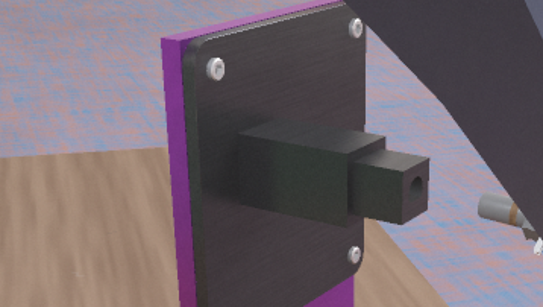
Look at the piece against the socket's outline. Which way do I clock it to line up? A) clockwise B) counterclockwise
A
